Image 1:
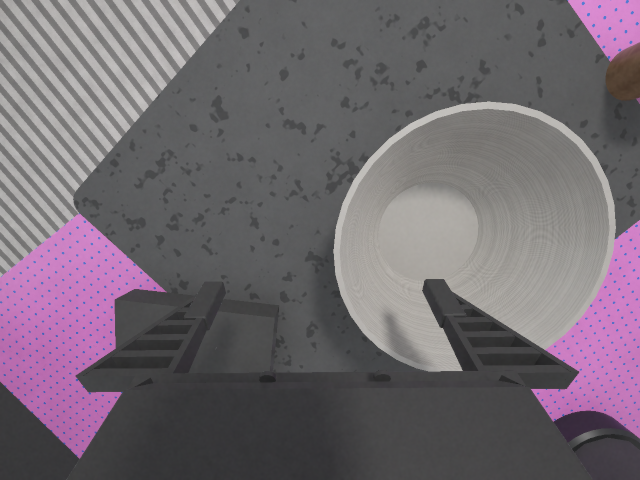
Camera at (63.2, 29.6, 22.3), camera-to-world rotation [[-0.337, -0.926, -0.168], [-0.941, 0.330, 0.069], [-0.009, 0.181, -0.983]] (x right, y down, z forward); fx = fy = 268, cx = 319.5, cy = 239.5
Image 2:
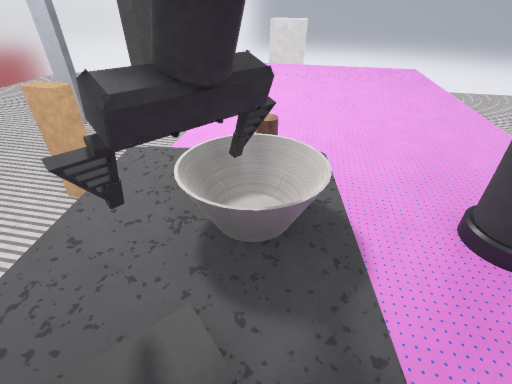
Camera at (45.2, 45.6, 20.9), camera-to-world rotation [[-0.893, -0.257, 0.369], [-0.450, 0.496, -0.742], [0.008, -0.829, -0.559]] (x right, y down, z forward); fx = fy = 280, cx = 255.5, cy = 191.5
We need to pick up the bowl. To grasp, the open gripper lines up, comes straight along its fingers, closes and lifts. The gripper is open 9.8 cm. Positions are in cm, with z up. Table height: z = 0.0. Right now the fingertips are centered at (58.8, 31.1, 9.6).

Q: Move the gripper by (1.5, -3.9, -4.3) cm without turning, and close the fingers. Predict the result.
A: It swings in the fingers, since they grip too far from its center of mass.

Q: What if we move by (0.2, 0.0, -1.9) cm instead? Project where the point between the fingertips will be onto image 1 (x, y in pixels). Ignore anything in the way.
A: (322, 271)

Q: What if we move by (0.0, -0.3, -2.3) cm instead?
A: (327, 270)

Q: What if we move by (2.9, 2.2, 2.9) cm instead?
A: (242, 263)

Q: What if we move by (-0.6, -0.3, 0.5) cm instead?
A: (334, 299)
